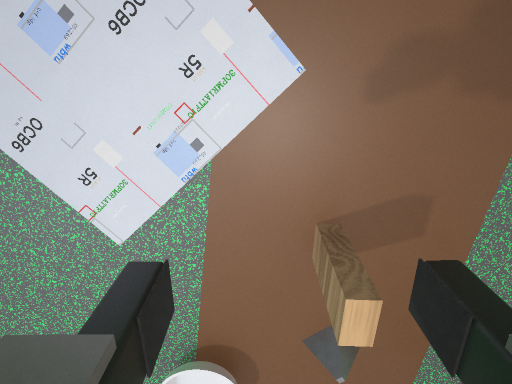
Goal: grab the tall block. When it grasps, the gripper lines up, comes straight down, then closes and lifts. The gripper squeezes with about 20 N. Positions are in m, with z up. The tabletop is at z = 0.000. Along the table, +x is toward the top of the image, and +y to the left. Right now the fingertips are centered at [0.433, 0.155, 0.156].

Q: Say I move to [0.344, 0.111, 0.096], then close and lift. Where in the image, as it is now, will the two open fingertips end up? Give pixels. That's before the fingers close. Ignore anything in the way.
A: [288, 346] and [414, 346]

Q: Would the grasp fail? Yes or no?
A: Yes

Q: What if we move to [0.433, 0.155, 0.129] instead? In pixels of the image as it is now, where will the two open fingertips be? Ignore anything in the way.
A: [189, 242] and [380, 241]

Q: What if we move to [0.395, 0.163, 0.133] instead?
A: [176, 325] and [352, 325]

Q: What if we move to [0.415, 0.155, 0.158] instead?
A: [175, 337] and [406, 337]

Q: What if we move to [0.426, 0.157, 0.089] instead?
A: [203, 214] and [346, 213]

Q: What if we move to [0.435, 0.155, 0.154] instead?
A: [172, 277] and [411, 276]

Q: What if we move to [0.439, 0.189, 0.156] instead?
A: [58, 269] and [303, 268]

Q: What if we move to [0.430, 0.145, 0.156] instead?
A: [207, 294] and [445, 294]

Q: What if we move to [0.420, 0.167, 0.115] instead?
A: [173, 251] and [339, 250]
